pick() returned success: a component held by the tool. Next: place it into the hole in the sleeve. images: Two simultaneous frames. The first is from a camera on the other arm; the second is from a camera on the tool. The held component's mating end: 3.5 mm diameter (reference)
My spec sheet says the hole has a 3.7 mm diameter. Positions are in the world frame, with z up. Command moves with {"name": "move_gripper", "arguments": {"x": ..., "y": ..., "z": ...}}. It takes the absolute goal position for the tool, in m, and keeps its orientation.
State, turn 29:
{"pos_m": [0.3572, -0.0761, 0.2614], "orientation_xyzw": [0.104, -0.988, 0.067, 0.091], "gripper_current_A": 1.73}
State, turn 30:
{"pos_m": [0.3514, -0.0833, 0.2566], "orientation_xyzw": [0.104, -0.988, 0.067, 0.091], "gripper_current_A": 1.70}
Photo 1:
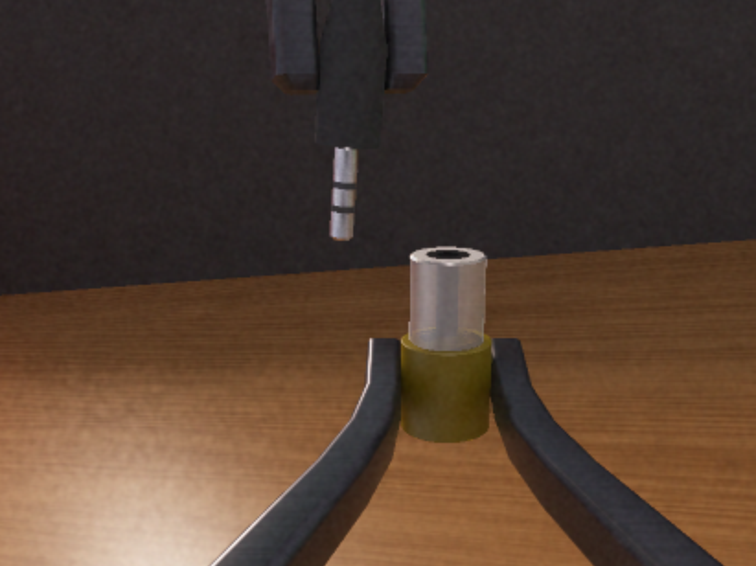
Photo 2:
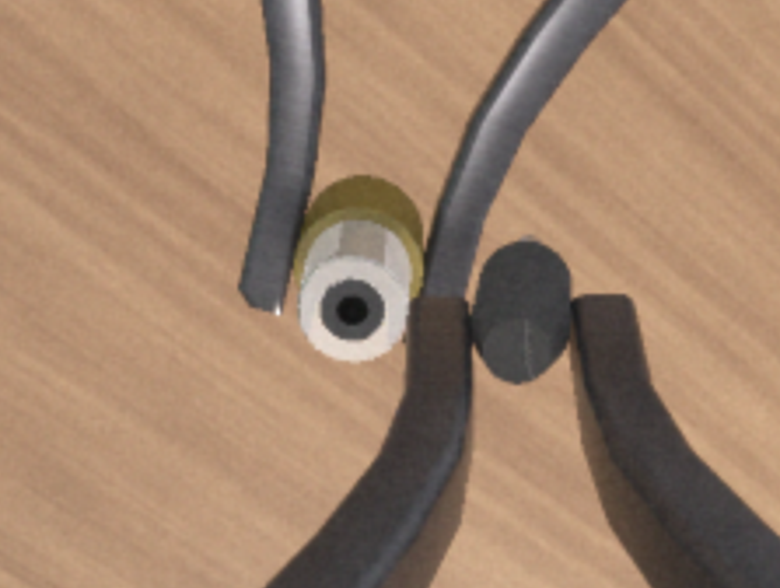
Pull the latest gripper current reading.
1.70 A

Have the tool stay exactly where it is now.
{"name": "move_gripper", "arguments": {"x": 0.3514, "y": -0.0833, "z": 0.2566}}

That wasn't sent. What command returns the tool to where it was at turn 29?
{"name": "move_gripper", "arguments": {"x": 0.3572, "y": -0.0761, "z": 0.2614}}
